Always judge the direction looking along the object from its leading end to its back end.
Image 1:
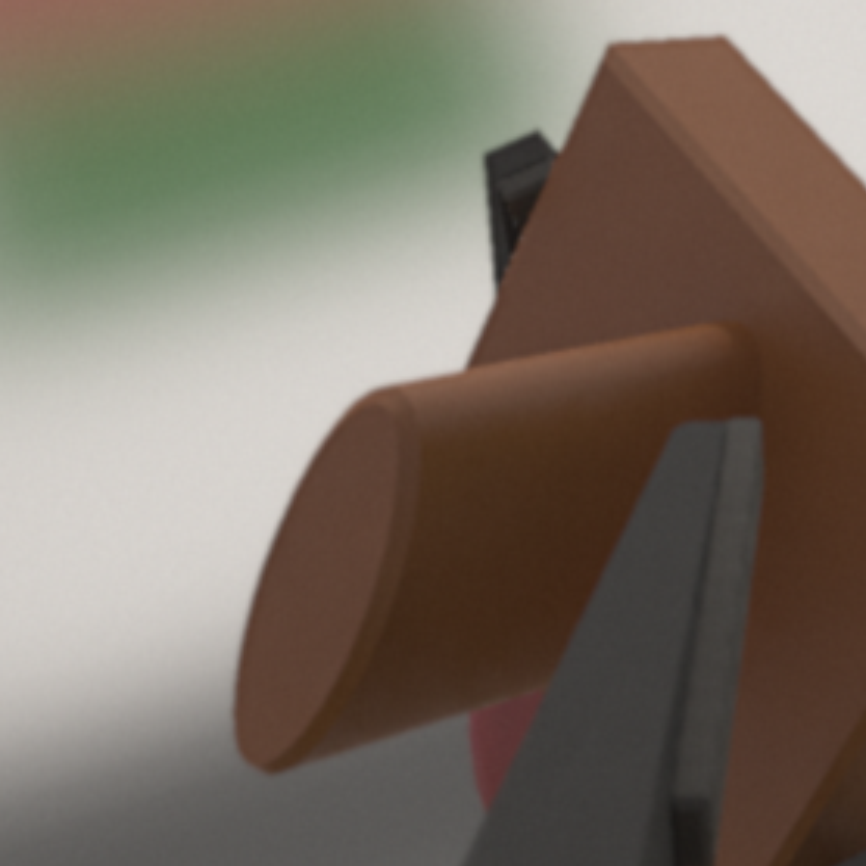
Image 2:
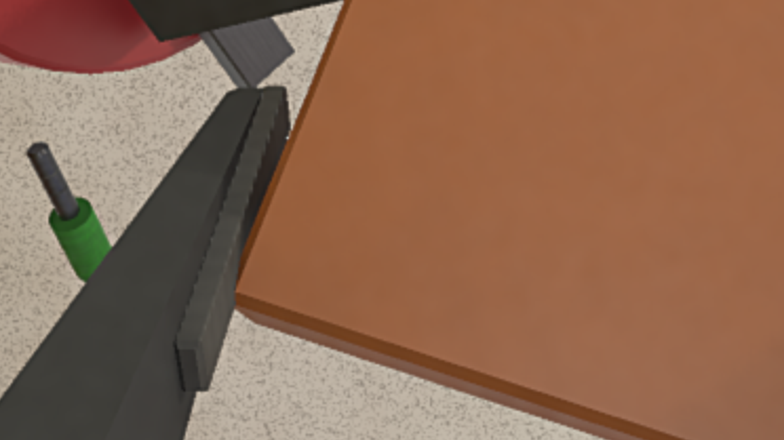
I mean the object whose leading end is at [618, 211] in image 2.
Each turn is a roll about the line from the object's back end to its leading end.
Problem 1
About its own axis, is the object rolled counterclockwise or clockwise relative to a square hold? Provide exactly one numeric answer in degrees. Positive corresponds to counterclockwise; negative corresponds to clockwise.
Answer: 17
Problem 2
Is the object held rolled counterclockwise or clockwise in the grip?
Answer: counterclockwise
